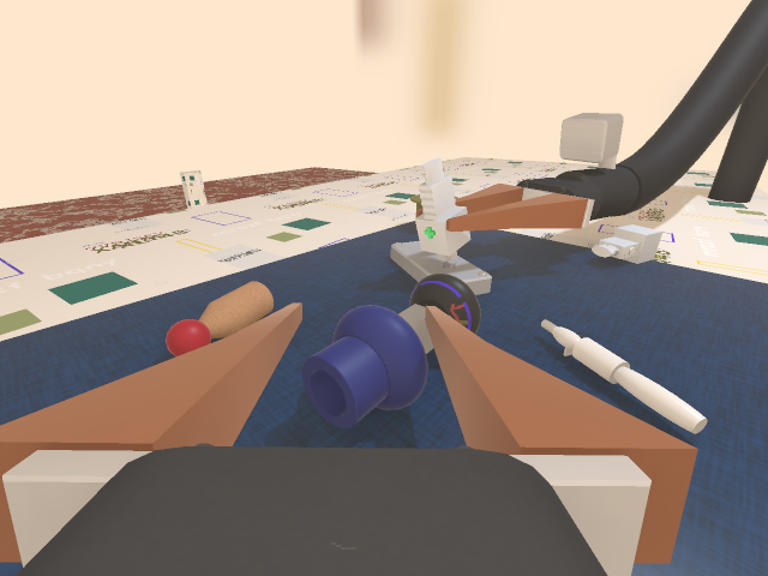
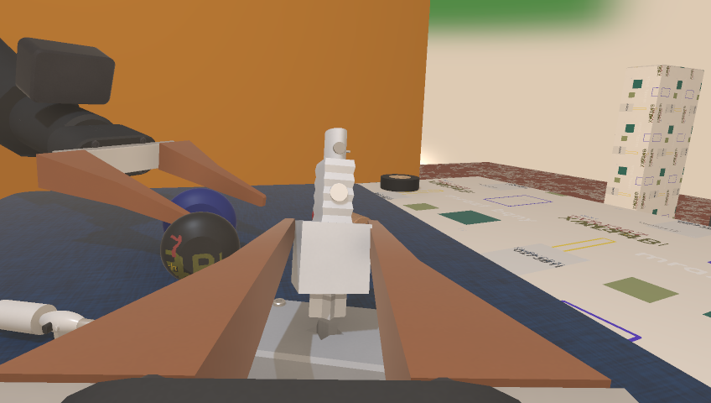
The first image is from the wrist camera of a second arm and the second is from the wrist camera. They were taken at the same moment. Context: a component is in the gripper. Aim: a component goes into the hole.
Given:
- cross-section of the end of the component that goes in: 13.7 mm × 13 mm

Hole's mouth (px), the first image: (447, 264)
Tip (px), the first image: (448, 257)
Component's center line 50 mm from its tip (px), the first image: (436, 190)
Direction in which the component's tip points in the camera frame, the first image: [0.24, 0.83, 0.51]
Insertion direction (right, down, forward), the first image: [0.00, 0.91, 0.42]
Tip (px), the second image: (326, 315)
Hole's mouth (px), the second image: (326, 329)
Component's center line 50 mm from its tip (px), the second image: (333, 180)
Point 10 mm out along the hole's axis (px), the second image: (326, 304)
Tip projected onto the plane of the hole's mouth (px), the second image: (326, 329)
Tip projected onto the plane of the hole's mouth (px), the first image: (447, 265)
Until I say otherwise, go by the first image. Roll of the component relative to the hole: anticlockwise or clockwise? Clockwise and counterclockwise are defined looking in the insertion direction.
Anticlockwise
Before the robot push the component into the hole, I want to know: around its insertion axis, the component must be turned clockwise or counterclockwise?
Clockwise
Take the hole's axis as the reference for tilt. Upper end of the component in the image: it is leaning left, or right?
left
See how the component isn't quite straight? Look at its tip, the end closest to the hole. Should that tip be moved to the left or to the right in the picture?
Left
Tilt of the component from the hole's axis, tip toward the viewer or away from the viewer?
Away
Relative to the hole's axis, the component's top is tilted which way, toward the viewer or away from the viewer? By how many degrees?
Toward, 9°
